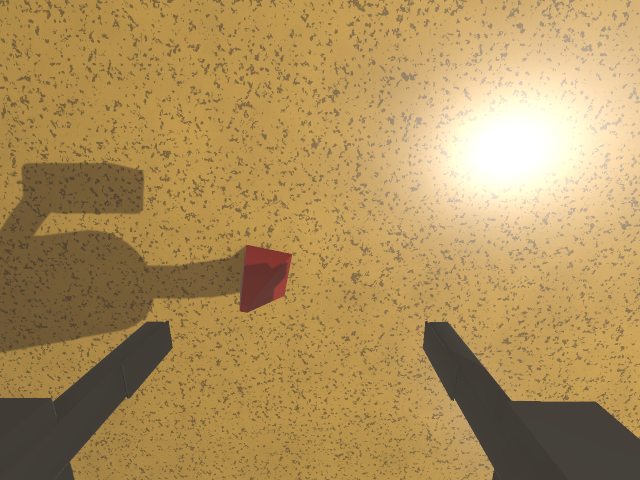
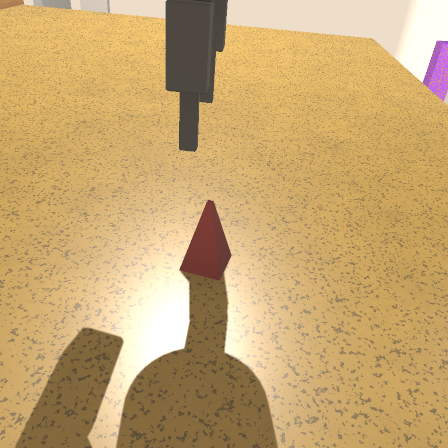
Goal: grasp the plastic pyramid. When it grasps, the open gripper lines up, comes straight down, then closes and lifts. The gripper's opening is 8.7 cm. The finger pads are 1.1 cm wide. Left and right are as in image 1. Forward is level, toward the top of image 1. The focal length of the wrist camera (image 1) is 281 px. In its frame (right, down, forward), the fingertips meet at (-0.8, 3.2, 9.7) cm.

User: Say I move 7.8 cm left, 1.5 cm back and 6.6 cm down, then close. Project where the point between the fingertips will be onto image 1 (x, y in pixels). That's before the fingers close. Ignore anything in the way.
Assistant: (175, 291)

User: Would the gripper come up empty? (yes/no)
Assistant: yes

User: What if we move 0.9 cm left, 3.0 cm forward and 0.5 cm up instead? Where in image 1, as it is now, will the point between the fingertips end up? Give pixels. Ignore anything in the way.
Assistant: (263, 255)
